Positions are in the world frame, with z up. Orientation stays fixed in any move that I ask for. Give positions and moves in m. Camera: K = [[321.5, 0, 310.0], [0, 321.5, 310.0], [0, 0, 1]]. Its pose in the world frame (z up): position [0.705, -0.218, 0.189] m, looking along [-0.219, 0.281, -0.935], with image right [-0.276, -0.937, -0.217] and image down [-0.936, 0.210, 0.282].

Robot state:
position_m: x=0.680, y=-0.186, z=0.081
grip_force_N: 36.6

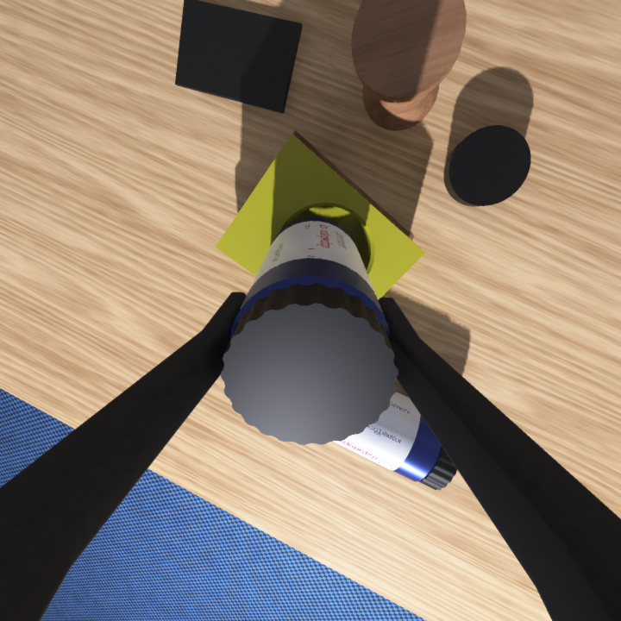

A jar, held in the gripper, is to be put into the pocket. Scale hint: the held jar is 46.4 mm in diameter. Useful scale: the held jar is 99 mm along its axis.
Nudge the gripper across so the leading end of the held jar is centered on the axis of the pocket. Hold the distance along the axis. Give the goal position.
x=0.681, y=-0.192, z=0.080
